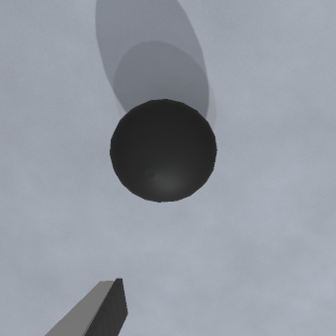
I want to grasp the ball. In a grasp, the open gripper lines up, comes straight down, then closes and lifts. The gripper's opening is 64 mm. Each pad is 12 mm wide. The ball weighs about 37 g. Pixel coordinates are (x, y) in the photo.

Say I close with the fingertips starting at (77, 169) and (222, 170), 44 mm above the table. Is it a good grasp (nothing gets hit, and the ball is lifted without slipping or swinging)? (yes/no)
no
